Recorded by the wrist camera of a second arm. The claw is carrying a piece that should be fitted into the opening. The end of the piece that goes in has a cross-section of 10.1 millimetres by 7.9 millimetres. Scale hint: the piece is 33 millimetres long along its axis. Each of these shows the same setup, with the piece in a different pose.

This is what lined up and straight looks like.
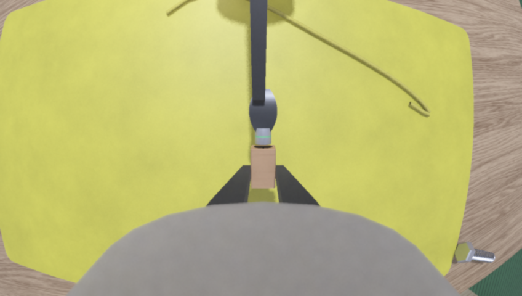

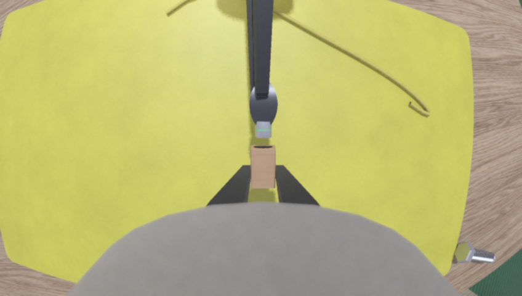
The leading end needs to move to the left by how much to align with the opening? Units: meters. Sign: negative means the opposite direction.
+0.0001
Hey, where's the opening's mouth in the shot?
x=263, y=146
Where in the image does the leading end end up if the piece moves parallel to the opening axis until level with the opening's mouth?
x=263, y=146
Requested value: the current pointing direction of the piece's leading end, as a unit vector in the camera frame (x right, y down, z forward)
[0.00, 0.98, 0.19]

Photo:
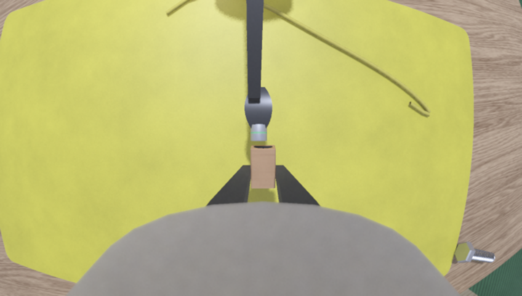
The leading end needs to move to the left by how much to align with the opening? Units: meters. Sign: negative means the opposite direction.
-0.0026
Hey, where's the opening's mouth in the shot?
x=263, y=146
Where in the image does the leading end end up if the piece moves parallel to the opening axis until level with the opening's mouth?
x=258, y=146
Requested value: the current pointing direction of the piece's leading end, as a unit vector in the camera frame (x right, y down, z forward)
[0.00, 1.00, 0.03]

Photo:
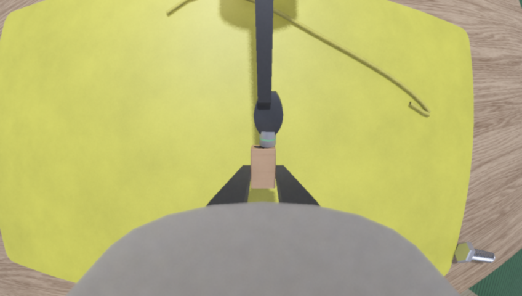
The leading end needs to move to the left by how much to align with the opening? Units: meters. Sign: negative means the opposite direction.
+0.0027
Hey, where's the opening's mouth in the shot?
x=263, y=146
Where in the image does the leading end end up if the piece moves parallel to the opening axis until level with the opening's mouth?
x=267, y=146
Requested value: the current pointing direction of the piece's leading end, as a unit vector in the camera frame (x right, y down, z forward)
[-0.02, 0.88, 0.47]

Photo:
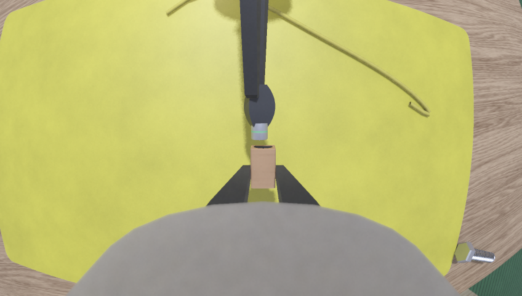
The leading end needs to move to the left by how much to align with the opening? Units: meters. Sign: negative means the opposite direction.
-0.0022
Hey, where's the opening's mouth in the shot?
x=263, y=146
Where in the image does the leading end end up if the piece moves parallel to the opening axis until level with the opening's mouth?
x=259, y=146
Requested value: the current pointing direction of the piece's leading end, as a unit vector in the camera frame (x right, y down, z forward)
[0.00, 0.98, 0.20]
